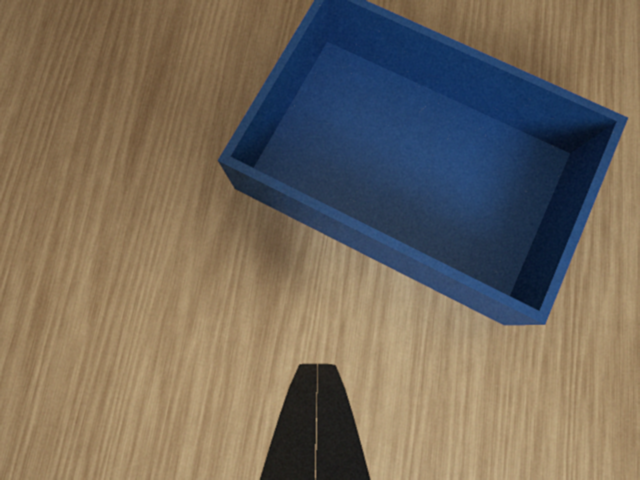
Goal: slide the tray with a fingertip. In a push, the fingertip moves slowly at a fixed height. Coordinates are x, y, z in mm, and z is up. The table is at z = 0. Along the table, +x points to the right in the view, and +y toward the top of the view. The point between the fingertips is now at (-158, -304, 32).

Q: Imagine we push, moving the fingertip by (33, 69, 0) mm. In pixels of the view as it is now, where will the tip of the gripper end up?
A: (393, 201)

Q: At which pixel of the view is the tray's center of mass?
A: (412, 161)

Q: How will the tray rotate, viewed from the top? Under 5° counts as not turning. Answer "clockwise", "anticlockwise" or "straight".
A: straight
